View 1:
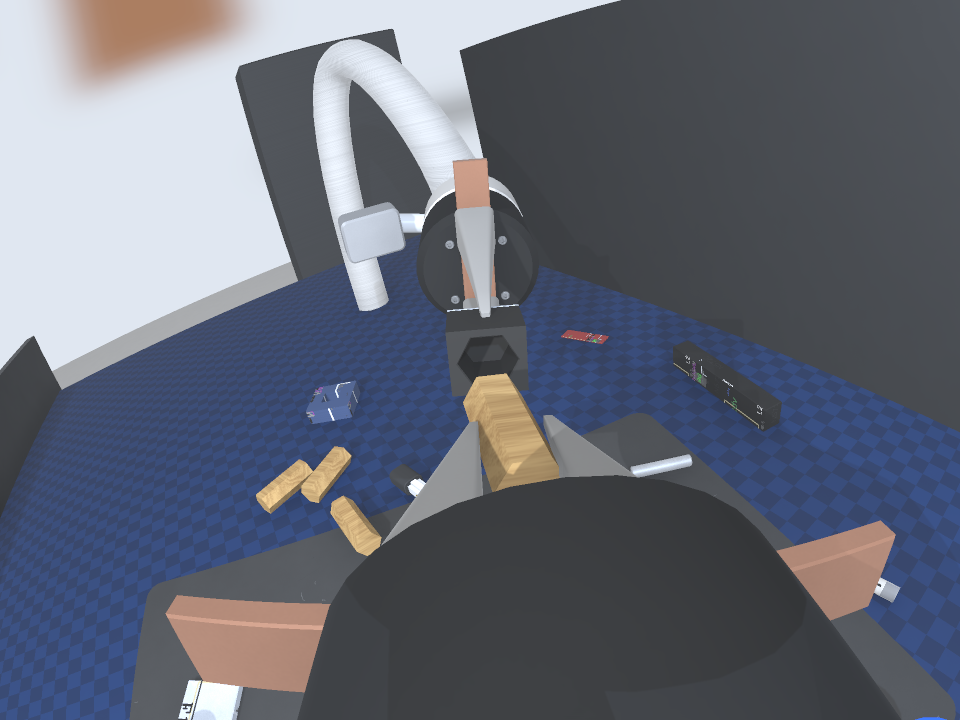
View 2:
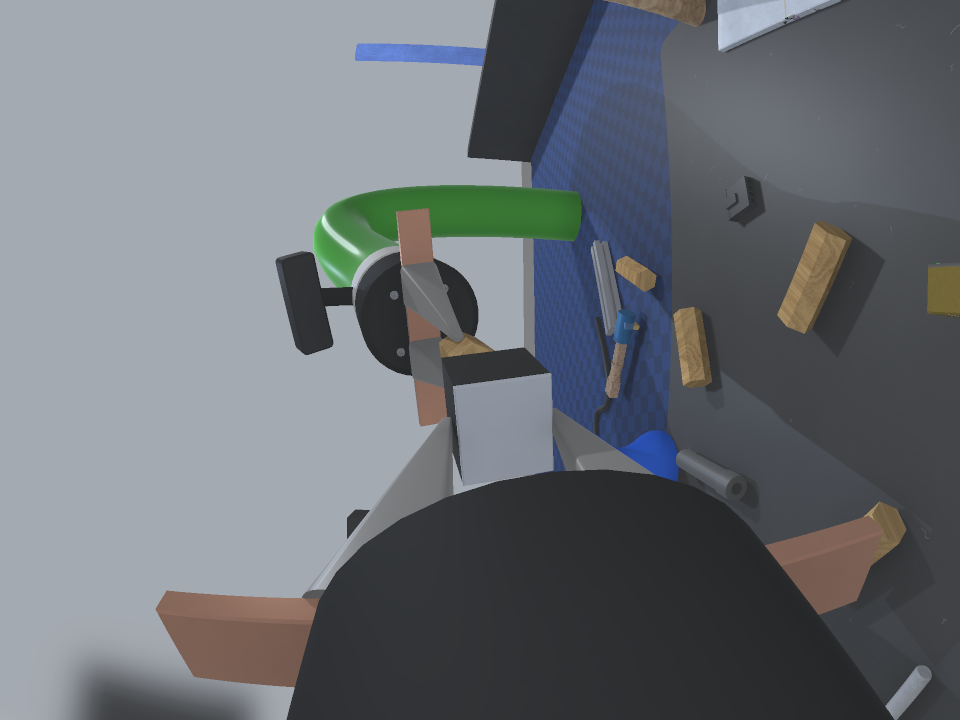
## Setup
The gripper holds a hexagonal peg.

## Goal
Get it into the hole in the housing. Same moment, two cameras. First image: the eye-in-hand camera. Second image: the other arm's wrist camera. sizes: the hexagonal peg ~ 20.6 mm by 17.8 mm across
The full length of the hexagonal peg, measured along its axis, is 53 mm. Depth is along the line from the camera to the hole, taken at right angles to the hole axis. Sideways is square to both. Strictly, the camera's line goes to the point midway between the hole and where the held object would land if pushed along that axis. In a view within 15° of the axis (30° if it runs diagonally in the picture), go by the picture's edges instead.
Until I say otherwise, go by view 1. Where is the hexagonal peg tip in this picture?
[492, 398]

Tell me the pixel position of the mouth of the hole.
[488, 362]

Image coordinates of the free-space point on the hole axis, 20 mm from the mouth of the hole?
[491, 384]

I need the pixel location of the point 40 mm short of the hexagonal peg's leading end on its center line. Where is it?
[520, 462]

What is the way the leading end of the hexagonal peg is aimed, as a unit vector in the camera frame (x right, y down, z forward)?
[-0.17, -0.37, 0.91]

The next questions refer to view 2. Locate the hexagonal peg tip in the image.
[477, 370]

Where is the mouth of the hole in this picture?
[486, 396]

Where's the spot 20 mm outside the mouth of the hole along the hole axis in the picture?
[475, 377]

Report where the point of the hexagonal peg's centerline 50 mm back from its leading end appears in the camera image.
[459, 351]

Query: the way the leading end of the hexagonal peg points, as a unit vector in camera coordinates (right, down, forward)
[0.17, 0.15, -0.97]

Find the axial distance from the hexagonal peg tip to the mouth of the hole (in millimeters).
27.0 mm

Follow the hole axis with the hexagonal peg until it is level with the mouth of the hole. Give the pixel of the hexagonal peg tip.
[492, 395]

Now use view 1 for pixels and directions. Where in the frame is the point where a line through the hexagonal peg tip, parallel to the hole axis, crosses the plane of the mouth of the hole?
[488, 366]

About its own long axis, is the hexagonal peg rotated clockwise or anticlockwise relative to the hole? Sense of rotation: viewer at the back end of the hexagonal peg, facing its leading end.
Clockwise

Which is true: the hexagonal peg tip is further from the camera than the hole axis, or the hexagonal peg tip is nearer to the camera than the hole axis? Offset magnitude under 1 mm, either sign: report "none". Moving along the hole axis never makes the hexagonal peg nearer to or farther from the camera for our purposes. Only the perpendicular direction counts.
Further

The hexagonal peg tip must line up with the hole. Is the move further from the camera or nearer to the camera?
Nearer
